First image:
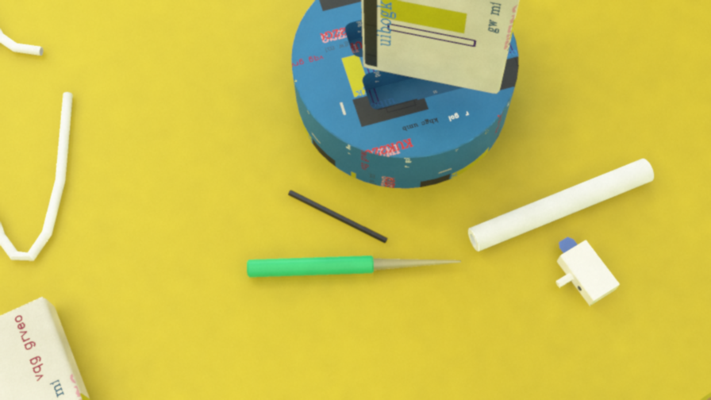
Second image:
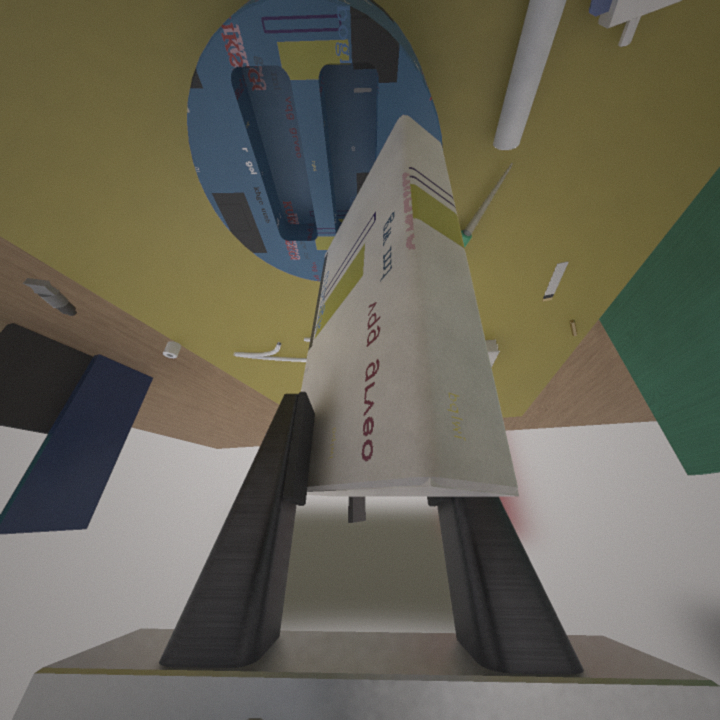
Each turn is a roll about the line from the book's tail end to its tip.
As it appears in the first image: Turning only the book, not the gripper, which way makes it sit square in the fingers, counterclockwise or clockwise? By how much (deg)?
counterclockwise, 30.7°
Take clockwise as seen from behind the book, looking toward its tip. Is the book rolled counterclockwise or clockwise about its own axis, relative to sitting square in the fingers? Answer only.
clockwise
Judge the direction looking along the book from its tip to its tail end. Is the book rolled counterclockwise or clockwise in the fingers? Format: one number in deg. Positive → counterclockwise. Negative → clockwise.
30.7
